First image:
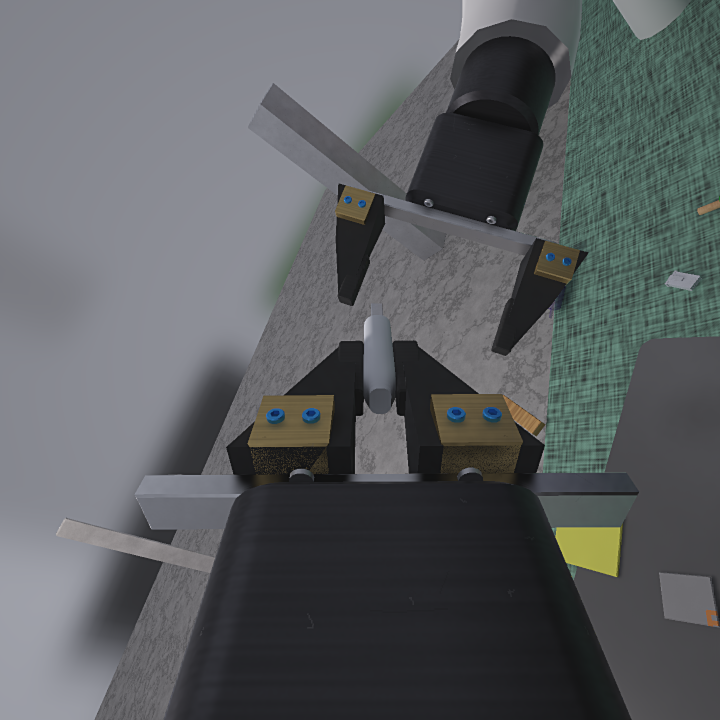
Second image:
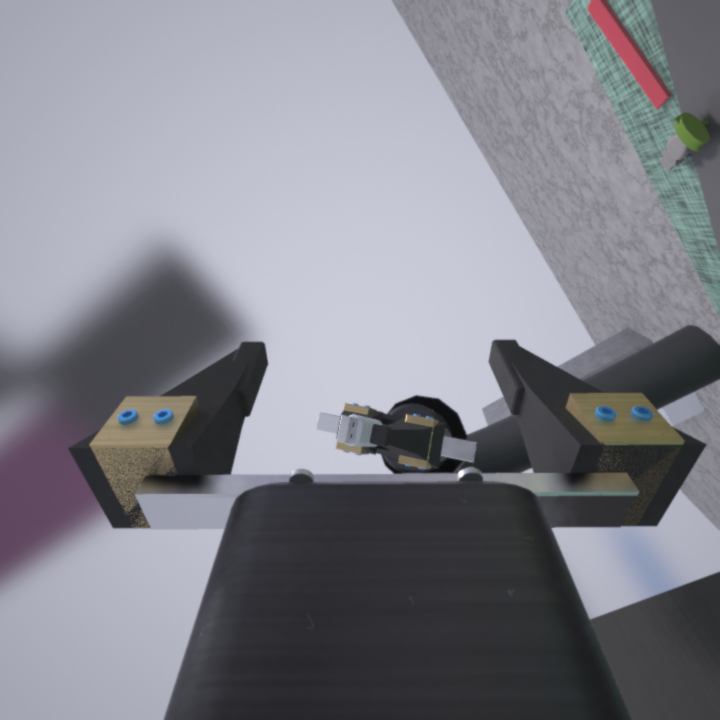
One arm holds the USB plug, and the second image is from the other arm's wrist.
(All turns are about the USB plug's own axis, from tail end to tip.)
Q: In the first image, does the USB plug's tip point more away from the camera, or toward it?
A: away
